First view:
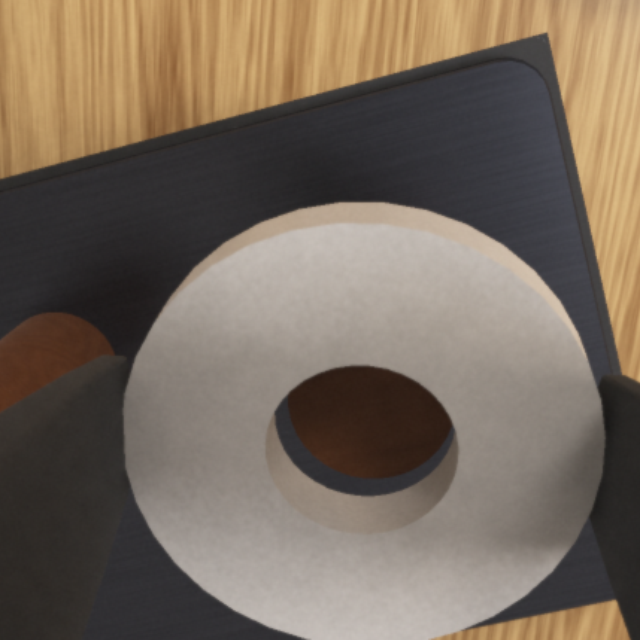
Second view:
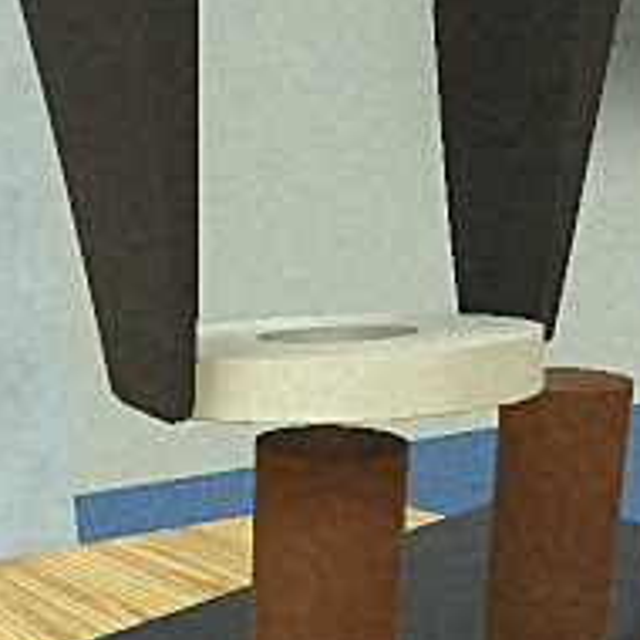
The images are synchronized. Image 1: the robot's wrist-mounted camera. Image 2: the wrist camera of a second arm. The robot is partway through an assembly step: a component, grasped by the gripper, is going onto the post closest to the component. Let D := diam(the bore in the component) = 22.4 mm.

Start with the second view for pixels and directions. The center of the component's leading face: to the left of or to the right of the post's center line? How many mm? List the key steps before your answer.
Leading end at x=339, y=392, post at x=332, y=441
Gap along the axis ≈ 7.1 mm
Pushed straight on, it lands at x=337, y=442
Its miss has a component of 5.6 px right
Scale that way ≈ 7.1 px/mm
Offset = 5.6 / 7.1 = 0.8 mm
Final answer: 0.8 mm right
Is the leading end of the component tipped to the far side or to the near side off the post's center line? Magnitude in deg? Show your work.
If it were straight, the component would be seen about 79° from end-on
It's seen about 82° from end-on
Its back end leans 82 - 79 = 3° to the far side, so its leading end points to the near side
Final answer: 3 deg to the near side
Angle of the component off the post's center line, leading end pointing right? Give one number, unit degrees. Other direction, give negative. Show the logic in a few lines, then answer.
Leading end at x=339, y=392
10 mm back along its center line: x=337, y=320
If it were straight, that would be at x=342, y=320
The difference has a component of 4.7 px left
At about 7.29 px/mm, that's 4.7 / 7.29 = 0.6 mm
Its back end leans asin(0.6 / 10) = 3° that way, so its leading end points right
Final answer: 3
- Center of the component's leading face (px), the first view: x=365, y=418
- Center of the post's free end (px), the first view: x=371, y=402
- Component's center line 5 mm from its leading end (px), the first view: x=363, y=438
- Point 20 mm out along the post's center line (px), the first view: x=361, y=472
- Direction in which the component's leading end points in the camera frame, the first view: [0.04, -0.36, 0.93]
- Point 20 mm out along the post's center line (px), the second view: x=337, y=298
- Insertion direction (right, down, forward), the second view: [-0.01, 0.93, 0.36]
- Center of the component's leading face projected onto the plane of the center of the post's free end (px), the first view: x=368, y=396
